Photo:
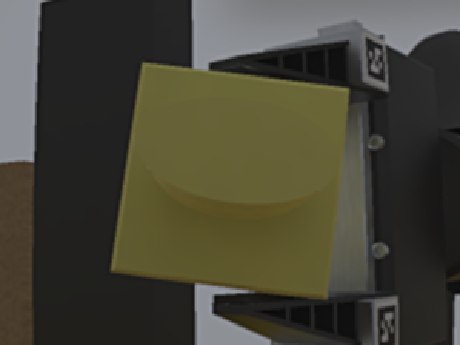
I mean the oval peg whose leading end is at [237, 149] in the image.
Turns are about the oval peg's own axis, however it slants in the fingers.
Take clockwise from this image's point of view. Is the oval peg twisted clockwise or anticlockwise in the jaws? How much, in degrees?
clockwise, 8 deg
